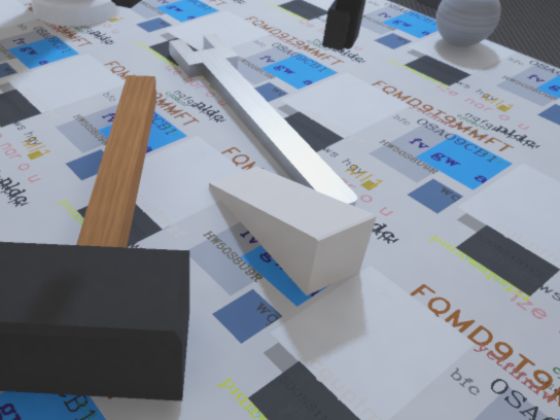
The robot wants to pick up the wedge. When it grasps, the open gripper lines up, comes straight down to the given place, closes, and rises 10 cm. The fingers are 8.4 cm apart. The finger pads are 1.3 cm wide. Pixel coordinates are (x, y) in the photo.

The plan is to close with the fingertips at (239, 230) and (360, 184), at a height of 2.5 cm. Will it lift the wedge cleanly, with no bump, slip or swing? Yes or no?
Yes
